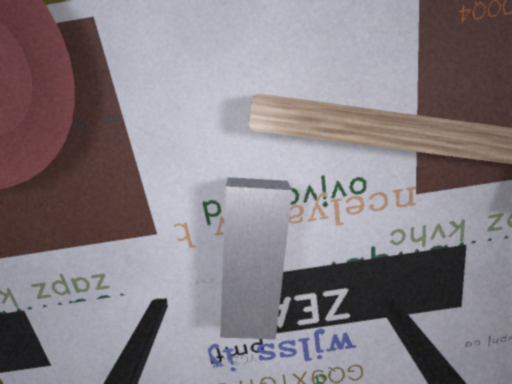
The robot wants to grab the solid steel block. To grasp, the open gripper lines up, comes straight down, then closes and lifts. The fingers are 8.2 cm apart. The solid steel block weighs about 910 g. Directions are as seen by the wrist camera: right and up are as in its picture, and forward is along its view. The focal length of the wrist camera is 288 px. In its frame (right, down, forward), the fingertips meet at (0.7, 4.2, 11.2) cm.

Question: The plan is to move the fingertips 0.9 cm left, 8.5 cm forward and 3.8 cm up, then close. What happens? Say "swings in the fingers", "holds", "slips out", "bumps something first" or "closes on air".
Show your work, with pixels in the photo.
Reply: Open fingertips: (193, 198) and (313, 199)
Their height above the table: 1.2 cm
Way in: clear.
The fingers overlap it by 1.1 cm from their tips.
Width at the pads: 4.2 cm
Once gripped, the pads press on it head-on.
Weight: about 910 g
Center of mass: (252, 261), 4.9 cm horizontally from the middle of where it's gripped
That's more twist than the pads can resist.
Answer: swings in the fingers
